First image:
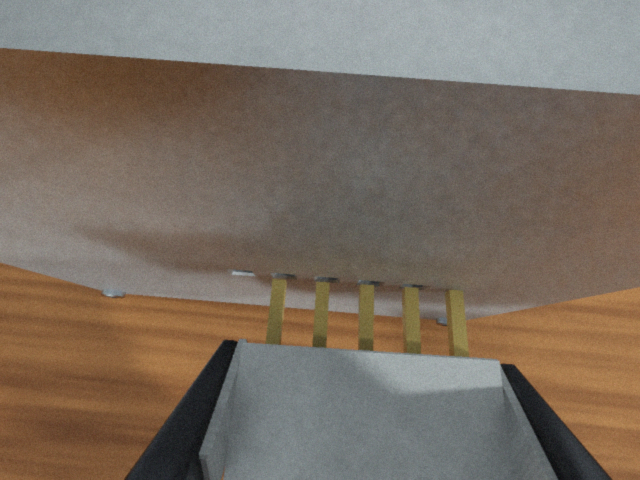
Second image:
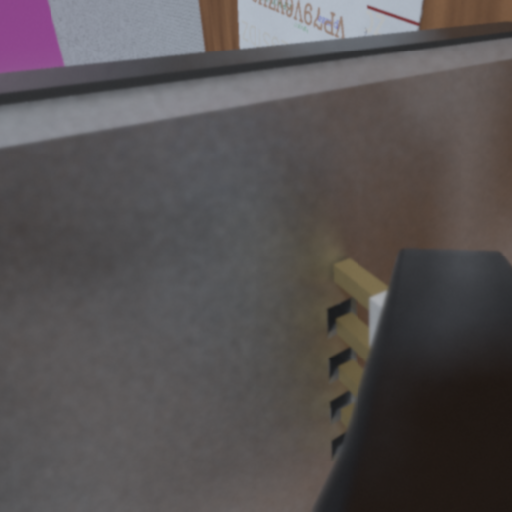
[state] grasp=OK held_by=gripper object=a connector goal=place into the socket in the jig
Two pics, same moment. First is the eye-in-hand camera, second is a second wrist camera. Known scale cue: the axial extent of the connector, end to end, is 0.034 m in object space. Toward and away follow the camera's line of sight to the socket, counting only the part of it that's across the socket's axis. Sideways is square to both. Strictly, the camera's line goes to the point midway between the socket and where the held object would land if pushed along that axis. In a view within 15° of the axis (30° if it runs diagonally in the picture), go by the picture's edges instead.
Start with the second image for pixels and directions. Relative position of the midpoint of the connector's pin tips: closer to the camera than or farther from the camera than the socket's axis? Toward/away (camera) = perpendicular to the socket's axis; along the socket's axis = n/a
Closer
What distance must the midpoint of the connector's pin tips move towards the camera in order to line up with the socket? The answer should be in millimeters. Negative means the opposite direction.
-6.1
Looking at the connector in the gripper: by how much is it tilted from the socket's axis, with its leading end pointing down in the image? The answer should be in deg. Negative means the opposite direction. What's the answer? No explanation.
-3
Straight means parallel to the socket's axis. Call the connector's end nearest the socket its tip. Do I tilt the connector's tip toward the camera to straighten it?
Yes.
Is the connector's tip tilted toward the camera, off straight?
No.
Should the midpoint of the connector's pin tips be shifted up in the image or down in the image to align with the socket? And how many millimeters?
3.9 mm down
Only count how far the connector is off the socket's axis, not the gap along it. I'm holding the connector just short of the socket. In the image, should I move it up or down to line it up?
down
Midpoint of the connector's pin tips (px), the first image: [366, 286]
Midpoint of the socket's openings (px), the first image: [327, 279]
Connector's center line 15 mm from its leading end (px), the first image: [365, 373]
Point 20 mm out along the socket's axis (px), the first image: [318, 396]
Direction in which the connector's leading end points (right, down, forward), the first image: [0.06, -0.93, 0.36]
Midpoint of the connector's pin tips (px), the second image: [345, 369]
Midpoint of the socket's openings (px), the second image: [343, 405]
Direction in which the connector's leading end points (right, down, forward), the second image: [-0.58, -0.39, 0.72]
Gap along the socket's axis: 0.6 mm
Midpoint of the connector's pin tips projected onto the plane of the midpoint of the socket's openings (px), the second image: [343, 367]
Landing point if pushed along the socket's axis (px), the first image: [366, 283]
